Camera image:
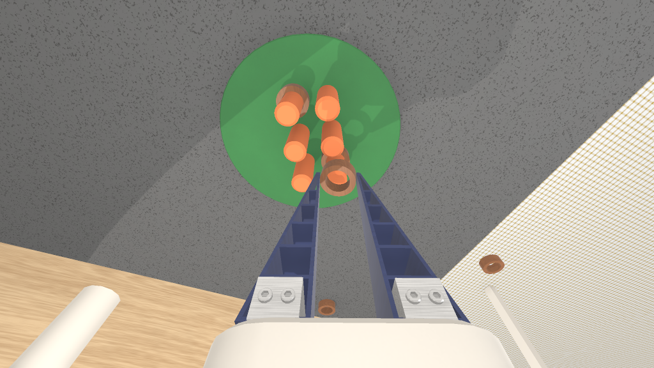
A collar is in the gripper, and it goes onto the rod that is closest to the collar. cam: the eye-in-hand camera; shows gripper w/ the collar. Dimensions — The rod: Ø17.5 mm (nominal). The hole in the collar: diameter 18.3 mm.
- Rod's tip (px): [336, 180]
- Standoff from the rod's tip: 0.53 cm
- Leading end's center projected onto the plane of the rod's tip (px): [338, 171]
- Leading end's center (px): [338, 174]
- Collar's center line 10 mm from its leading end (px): [337, 181]

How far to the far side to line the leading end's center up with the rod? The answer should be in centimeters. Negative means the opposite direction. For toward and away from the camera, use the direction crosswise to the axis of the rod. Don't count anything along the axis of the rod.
+0.91

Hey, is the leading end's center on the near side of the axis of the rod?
Yes
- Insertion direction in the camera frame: [0.00, -0.53, 0.85]

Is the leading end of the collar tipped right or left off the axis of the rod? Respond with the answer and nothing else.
Right

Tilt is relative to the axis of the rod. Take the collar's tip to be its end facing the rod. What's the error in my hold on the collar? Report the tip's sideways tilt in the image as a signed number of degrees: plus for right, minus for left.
7°
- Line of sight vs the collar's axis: 30°
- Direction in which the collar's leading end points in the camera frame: [0.12, -0.53, 0.84]
